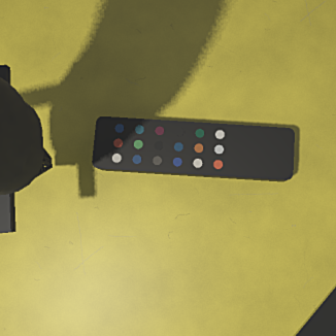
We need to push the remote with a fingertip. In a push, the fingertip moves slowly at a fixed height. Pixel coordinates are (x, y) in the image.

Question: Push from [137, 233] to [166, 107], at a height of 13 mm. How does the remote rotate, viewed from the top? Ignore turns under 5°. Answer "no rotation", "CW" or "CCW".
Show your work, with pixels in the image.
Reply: In the image, it goes mostly up.
The center of mass is at [194, 149].
The push's line passes left of the center of mass.
Pushing up, left of the center of mass, turns it clockwise.
Answer: CW
